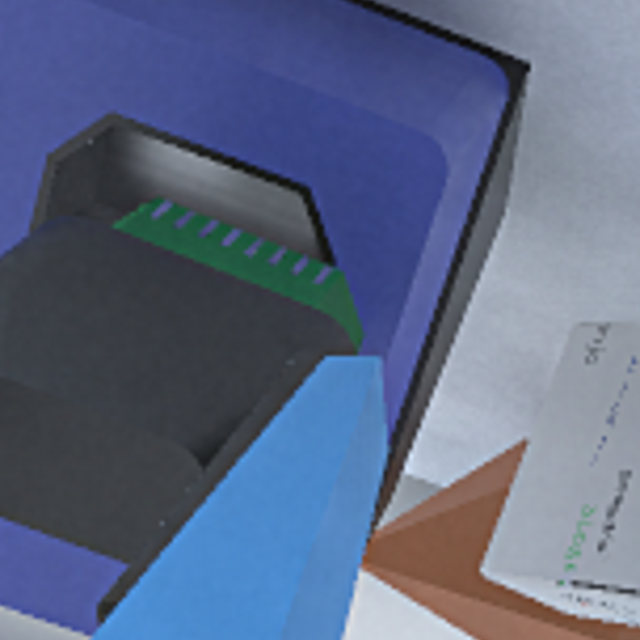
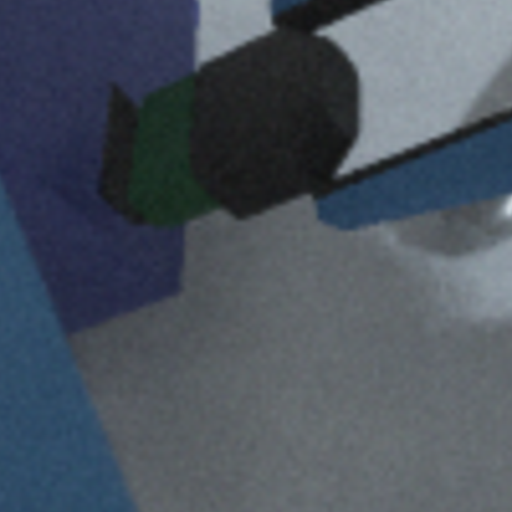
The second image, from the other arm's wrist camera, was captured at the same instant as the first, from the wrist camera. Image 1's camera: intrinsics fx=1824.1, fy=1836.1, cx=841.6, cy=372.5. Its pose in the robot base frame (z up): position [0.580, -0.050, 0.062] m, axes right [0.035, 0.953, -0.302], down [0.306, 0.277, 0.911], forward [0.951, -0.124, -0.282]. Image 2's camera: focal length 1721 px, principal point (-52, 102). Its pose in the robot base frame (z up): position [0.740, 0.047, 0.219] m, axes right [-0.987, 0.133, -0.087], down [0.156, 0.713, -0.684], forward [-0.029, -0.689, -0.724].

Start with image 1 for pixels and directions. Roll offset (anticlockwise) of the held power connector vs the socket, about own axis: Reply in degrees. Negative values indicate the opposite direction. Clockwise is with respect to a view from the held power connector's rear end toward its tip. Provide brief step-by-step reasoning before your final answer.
Across its tip, its midline runs from (98, 243) to (361, 346)
Matched to the socket, that would run from (97, 246) to (362, 343)
So it's rolled about 2° clockwise
So: -2
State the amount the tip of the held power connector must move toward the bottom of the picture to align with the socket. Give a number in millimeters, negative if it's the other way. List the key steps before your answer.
Tip at (231, 295), socket at (189, 225)
Gap along the axis ≈ 5.9 mm
Pushed straight in, it lands at (255, 270)
Its miss has a component of 44.9 px toward the bottom of the picture
Scale that way ≈ 12.64 px/mm
Offset = 44.9 / 12.64 = 3.6 mm
So: -3.6
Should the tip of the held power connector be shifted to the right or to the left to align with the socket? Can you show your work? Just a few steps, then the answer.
Tip at (231, 295), socket at (189, 225)
Gap along the axis ≈ 5.9 mm
Pushed straight in, it lands at (255, 270)
Its miss has a component of 60.5 px to the right
Scale that way ≈ 13.05 px/mm
Offset = 60.5 / 13.05 = 4.6 mm
So: Left
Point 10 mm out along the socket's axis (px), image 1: (142, 266)
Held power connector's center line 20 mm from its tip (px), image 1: (135, 401)
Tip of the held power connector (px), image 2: (155, 169)
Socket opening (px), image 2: (131, 160)
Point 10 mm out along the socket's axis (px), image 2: (187, 136)
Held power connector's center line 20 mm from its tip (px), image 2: (273, 118)
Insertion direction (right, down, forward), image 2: [-0.74, 0.37, 0.56]
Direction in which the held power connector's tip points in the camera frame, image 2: [-0.73, 0.37, 0.57]
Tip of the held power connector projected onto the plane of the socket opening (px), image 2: (122, 184)
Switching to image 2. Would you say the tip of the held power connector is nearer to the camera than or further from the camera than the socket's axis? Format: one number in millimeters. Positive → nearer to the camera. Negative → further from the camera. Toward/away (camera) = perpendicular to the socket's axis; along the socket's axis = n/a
+5.2
